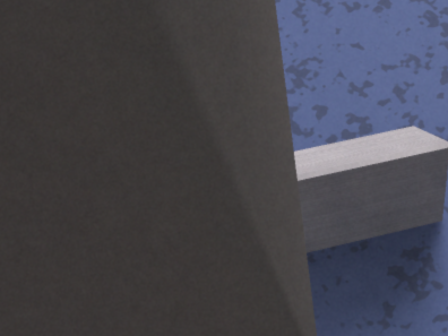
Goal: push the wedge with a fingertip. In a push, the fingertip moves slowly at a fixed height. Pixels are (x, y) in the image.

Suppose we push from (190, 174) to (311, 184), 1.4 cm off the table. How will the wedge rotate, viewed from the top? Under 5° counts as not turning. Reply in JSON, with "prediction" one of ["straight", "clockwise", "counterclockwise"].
{"prediction": "straight"}
